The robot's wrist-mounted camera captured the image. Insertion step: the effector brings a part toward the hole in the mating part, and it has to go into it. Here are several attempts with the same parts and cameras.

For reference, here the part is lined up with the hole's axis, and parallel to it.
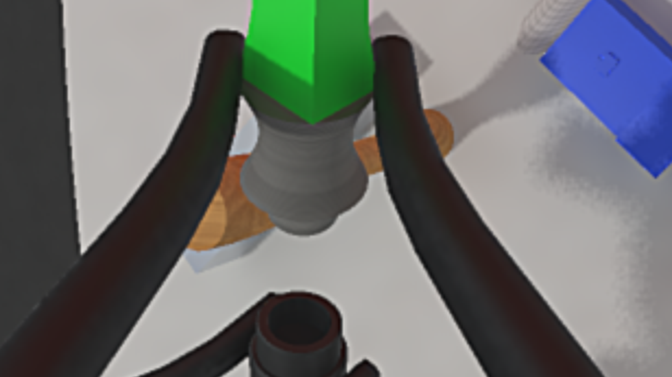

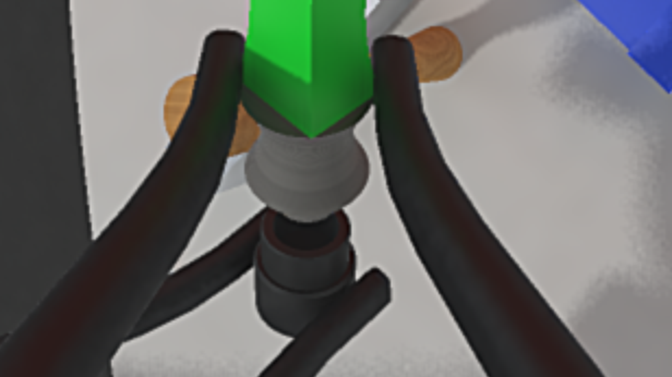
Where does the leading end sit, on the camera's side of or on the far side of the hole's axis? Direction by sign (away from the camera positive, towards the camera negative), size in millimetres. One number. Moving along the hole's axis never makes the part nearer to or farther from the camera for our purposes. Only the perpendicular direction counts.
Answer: -1.6
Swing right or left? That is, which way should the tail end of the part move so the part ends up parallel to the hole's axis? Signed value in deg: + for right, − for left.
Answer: 1

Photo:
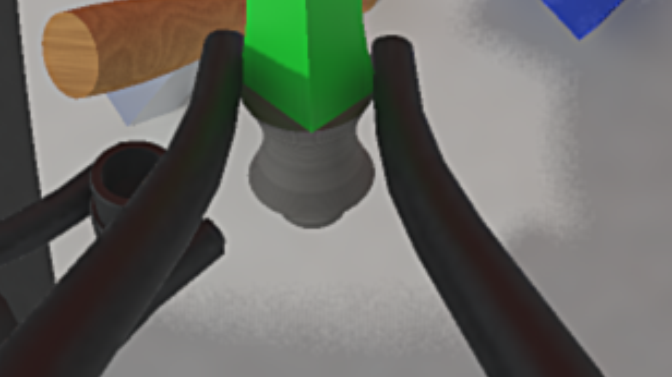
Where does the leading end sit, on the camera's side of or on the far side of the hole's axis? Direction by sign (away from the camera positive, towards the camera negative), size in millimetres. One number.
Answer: -11.7
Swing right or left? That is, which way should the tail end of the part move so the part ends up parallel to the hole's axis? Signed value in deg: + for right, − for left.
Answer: 3

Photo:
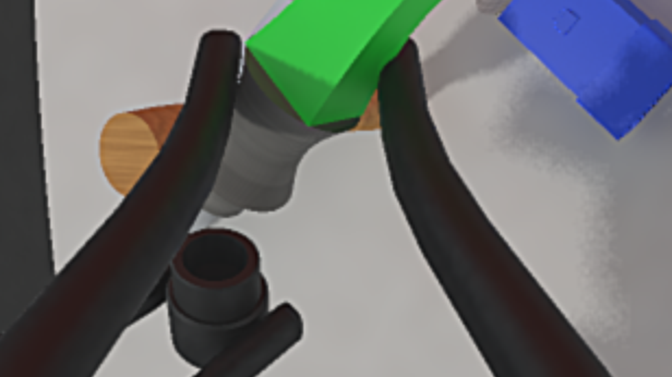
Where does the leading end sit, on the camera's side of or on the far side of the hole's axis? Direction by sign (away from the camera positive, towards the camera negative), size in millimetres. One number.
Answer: -3.1
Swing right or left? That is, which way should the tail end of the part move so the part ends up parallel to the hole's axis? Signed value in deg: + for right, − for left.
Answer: -31

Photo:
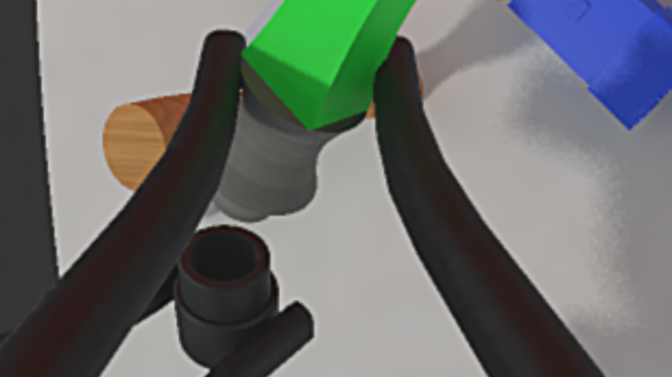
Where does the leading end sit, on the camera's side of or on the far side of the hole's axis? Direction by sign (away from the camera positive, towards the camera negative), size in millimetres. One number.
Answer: 1.2
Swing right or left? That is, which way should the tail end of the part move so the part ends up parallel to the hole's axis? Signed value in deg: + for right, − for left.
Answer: -21

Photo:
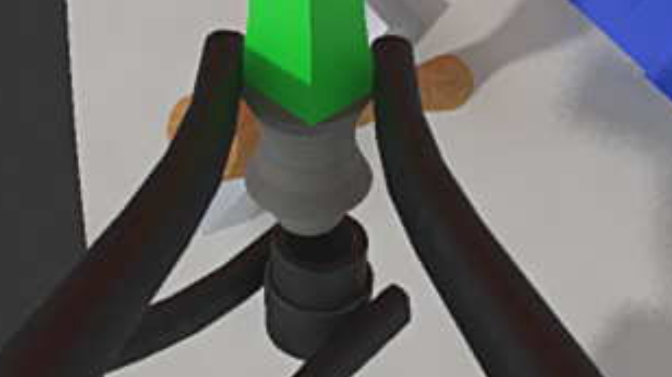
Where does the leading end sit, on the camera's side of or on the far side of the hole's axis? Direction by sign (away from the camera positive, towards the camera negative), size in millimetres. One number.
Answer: 1.3
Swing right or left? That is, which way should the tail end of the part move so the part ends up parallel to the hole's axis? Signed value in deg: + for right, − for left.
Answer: 1

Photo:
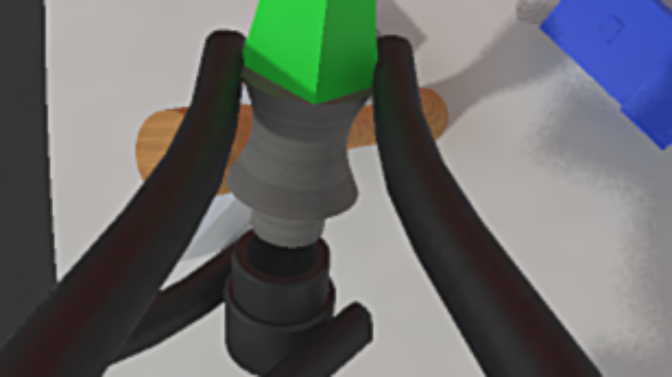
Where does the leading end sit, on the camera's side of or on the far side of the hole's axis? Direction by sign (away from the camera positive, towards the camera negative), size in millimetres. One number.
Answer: -2.0
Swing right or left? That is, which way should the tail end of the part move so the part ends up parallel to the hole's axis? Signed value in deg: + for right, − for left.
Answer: -4

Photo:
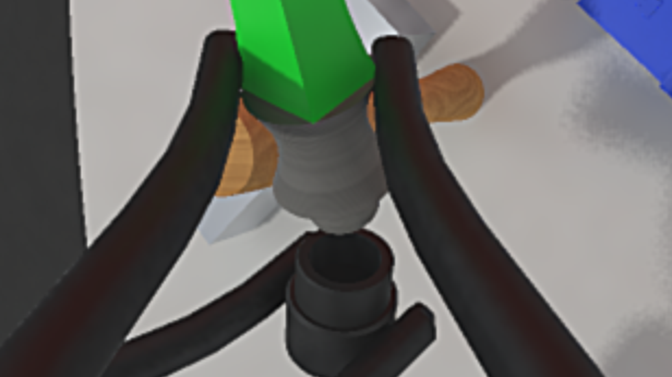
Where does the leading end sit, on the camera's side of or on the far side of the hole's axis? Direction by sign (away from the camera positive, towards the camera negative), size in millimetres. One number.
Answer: 5.5
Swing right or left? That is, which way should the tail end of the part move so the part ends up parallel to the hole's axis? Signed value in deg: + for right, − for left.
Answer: 14
